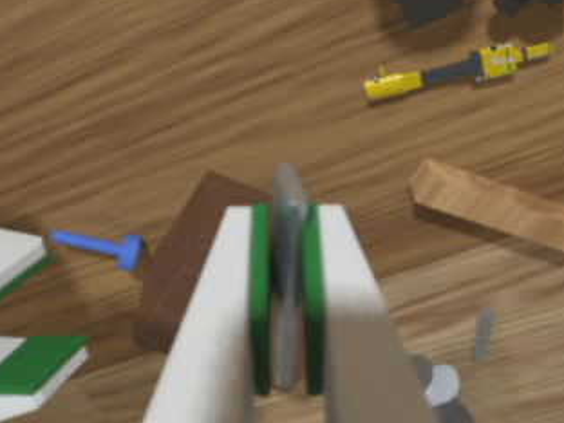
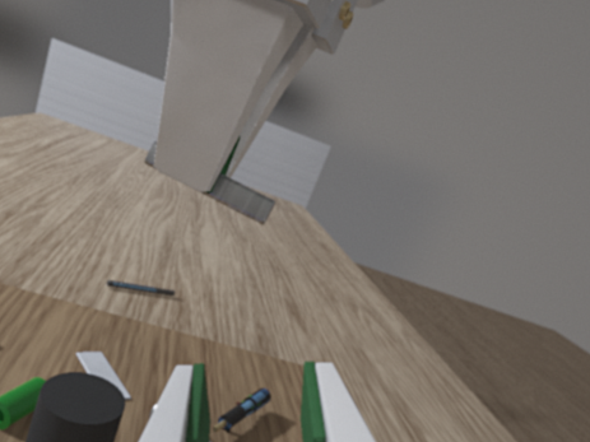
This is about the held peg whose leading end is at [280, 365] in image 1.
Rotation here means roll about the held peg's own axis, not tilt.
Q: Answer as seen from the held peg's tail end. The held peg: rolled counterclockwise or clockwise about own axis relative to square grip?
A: Counterclockwise
